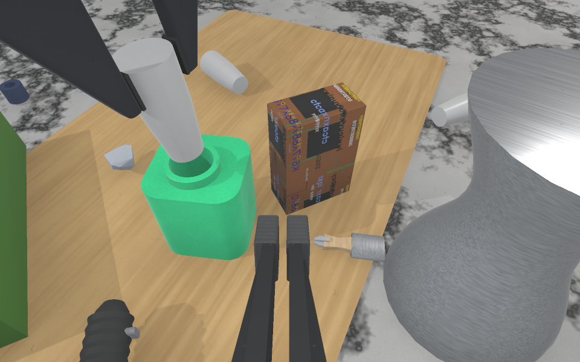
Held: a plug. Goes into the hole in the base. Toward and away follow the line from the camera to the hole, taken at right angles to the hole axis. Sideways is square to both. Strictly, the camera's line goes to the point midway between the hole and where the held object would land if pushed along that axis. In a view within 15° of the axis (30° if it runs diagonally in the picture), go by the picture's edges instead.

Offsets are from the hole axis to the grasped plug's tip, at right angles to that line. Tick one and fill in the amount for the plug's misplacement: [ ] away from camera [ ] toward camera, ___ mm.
Toward camera, 5.9 mm
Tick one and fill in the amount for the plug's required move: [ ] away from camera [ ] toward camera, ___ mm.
Away from camera, 5.9 mm
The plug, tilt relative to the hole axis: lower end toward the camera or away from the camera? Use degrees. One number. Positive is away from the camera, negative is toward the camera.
0.5
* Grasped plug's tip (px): (186, 149)
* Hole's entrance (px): (191, 160)
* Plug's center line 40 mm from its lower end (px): (148, 69)
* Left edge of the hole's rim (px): (168, 166)
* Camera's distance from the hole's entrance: 17.3 cm
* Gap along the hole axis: 12.8 mm
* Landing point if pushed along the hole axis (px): (192, 169)
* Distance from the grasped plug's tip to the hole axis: 6.0 mm
